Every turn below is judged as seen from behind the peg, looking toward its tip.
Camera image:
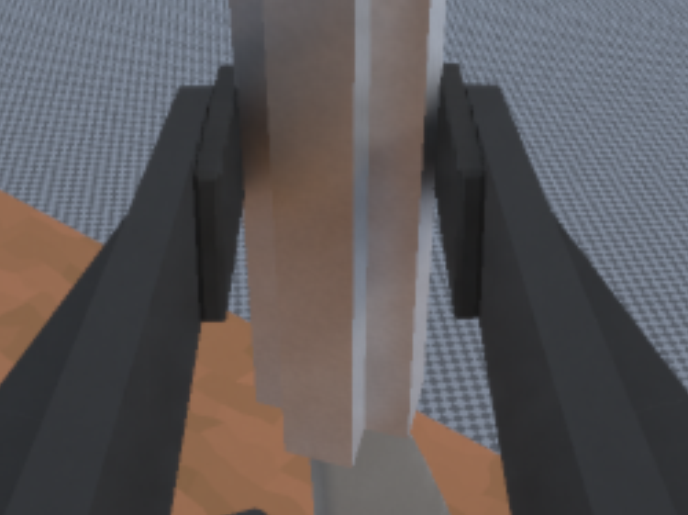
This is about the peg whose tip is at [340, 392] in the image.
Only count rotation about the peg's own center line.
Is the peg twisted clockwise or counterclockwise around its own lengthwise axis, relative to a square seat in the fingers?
Clockwise
